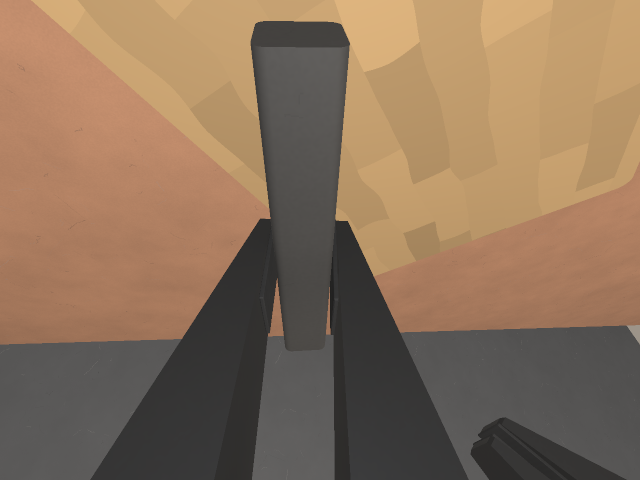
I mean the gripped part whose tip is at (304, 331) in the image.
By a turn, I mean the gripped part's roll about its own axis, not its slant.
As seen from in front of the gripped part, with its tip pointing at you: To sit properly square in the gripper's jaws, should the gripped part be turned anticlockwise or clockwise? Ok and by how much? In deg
5° anticlockwise
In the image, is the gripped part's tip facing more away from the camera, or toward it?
Away
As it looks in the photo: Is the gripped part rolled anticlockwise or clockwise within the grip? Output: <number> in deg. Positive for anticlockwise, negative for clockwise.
5
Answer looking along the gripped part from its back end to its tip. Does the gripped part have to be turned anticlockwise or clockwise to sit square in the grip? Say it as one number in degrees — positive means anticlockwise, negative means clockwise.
-5
